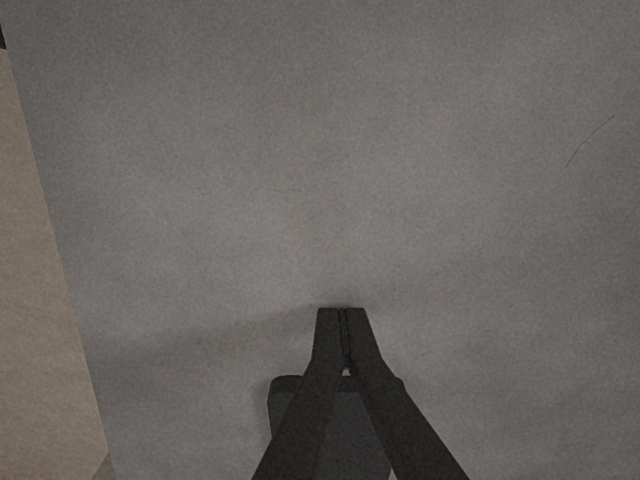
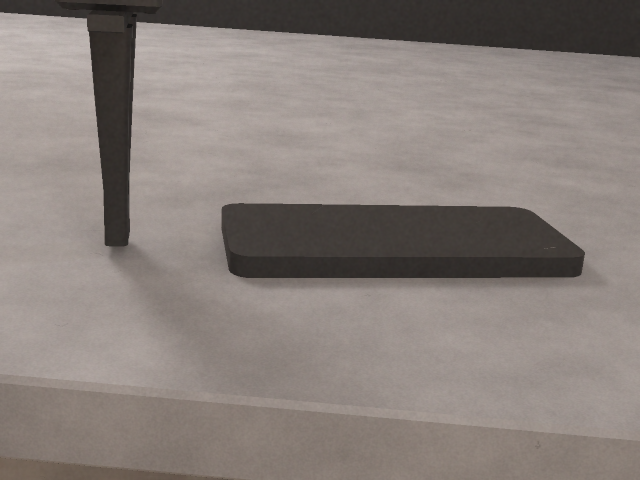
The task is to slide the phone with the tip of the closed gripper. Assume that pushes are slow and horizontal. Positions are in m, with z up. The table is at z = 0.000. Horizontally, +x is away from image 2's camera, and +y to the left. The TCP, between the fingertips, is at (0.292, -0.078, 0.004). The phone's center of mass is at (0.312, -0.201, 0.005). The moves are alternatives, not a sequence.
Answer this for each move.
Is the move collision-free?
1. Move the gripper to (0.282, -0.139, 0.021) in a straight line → Yes.
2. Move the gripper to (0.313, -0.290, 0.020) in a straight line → No.
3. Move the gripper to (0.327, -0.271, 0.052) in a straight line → Yes.
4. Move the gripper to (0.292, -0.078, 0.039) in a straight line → Yes.
